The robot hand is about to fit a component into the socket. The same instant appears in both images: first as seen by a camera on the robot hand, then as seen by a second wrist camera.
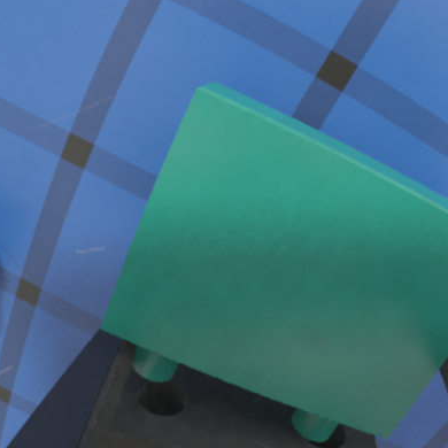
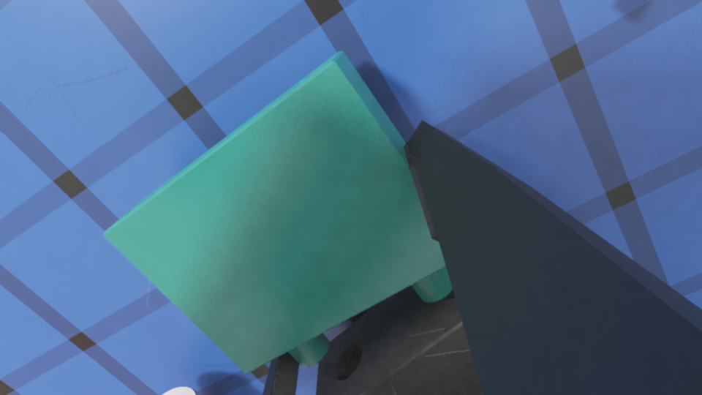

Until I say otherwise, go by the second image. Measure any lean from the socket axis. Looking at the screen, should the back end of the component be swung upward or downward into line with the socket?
downward

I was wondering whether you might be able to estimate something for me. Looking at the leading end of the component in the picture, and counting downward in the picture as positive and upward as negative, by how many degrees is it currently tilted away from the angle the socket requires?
+11°

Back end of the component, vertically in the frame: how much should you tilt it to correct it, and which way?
11°, down

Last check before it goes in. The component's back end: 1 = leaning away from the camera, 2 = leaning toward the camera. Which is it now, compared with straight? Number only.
2

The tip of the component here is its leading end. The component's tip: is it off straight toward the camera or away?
Away, by 2°.

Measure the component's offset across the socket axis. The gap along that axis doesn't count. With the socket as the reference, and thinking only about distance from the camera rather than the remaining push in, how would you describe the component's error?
Further from the camera than the target

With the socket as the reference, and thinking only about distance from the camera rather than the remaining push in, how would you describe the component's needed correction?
Closer to the camera

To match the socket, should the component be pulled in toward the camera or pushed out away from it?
Pulled in

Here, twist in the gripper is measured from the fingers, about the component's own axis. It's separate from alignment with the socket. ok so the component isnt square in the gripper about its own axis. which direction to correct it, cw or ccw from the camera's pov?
cw

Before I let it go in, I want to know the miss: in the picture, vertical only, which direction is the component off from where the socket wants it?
Down

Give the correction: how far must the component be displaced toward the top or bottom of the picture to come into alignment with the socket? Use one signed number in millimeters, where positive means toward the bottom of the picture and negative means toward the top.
-3 mm

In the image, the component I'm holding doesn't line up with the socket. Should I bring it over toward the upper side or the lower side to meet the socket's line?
upper
